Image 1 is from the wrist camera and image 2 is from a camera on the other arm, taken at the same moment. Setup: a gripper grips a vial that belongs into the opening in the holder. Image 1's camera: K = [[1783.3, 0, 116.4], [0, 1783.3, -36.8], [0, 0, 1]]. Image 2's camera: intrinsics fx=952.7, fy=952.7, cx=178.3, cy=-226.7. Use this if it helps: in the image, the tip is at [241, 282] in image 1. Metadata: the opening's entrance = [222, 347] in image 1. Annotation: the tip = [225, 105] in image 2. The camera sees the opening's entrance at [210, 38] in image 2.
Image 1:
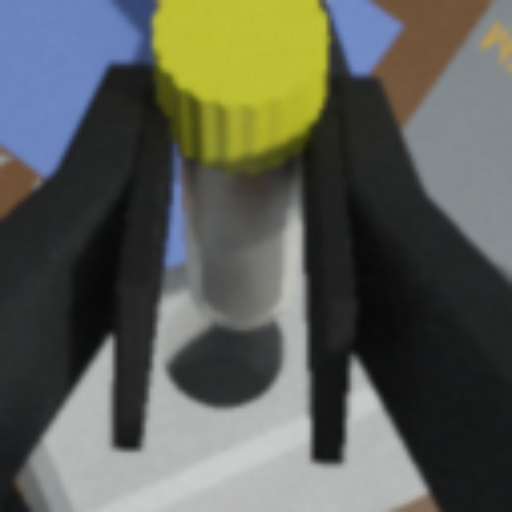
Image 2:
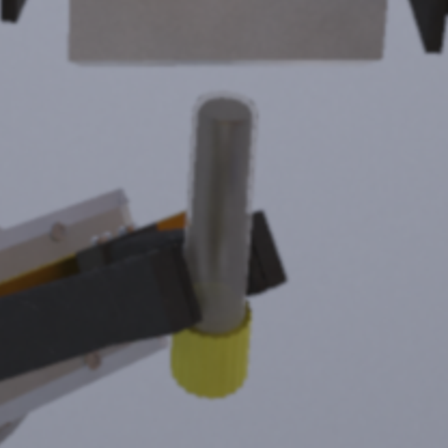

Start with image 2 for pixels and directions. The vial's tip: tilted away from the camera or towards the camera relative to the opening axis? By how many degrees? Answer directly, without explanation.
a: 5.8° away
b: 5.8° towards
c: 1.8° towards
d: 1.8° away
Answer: d
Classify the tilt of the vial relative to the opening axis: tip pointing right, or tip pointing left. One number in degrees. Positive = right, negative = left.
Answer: 0.9
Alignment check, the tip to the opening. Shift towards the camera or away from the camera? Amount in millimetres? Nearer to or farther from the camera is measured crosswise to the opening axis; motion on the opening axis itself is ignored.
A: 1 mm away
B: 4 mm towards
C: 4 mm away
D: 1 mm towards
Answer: A
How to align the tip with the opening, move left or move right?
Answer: Left
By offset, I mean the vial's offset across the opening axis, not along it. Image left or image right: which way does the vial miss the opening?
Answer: Image right
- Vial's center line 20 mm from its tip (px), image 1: [241, 192]
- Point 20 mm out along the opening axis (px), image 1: [226, 272]
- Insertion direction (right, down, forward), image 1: [0.03, 0.53, 0.85]
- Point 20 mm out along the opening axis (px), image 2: [205, 150]
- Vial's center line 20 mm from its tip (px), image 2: [218, 218]
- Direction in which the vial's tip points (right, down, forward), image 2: [0.05, -0.98, -0.17]
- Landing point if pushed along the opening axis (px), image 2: [228, 43]
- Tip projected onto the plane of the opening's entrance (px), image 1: [238, 322]
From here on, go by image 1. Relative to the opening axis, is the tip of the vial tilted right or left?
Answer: Right
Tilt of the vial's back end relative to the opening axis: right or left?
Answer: Left
